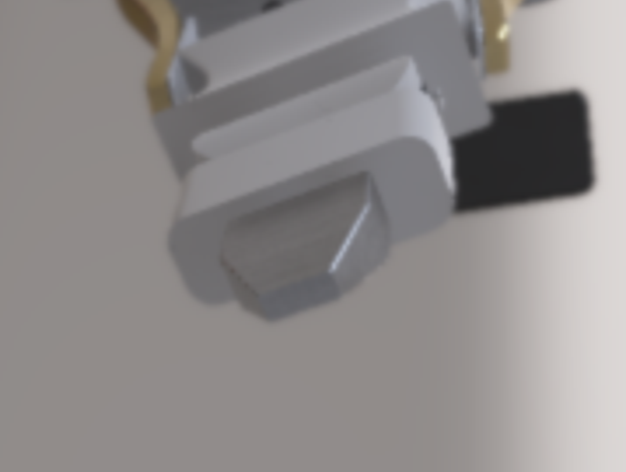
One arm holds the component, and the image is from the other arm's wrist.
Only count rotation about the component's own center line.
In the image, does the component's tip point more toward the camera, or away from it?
Toward

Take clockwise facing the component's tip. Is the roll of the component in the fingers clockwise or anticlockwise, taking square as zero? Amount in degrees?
Anticlockwise, 13°

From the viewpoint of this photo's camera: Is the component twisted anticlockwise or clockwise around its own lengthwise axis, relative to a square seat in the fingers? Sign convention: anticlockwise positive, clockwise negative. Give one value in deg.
13

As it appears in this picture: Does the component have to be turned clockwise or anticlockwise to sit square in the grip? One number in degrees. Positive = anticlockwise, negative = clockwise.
-13
